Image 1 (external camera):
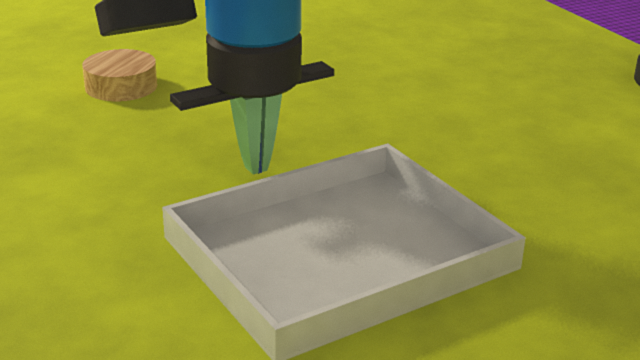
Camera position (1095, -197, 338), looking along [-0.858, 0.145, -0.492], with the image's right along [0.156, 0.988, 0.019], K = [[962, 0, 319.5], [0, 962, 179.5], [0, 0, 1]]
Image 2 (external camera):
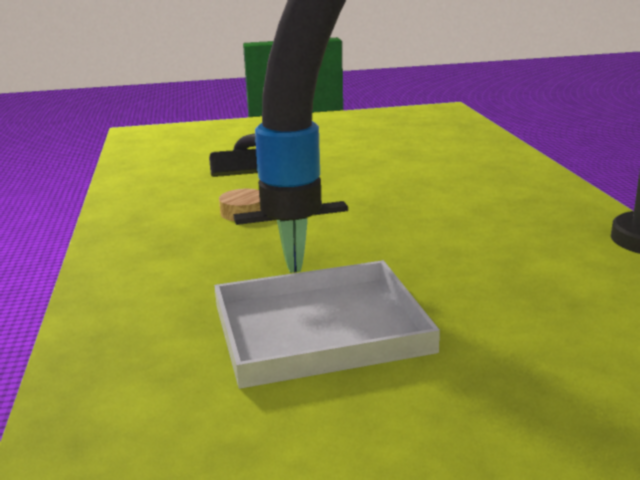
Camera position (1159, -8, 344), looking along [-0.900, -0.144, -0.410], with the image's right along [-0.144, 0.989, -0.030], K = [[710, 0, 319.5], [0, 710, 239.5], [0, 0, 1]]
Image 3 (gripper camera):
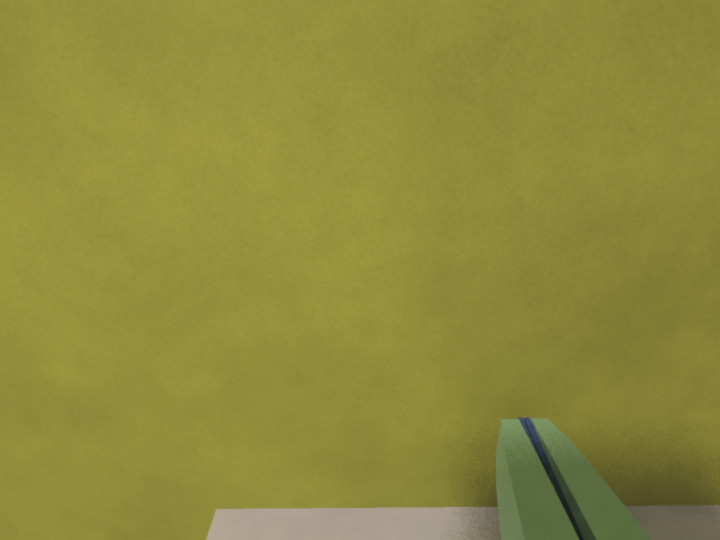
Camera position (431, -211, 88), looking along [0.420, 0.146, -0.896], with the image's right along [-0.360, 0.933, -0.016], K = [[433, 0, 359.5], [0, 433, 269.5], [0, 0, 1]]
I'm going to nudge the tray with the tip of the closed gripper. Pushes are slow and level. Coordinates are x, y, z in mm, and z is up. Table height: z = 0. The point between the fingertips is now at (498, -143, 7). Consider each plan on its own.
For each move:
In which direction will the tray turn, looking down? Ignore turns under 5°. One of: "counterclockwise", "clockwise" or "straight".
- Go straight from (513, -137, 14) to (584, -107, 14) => straight
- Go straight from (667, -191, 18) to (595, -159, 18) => clockwise
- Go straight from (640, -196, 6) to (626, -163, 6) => straight
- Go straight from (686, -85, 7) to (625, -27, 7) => counterclockwise
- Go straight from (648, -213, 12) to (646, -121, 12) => counterclockwise
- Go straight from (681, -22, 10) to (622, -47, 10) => counterclockwise
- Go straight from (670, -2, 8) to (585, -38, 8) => counterclockwise
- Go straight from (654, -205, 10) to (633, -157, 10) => straight
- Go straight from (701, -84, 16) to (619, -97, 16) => straight
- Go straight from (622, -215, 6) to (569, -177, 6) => clockwise
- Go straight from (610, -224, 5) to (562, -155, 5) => clockwise
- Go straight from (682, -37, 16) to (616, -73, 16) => counterclockwise
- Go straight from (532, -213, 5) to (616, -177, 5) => counterclockwise
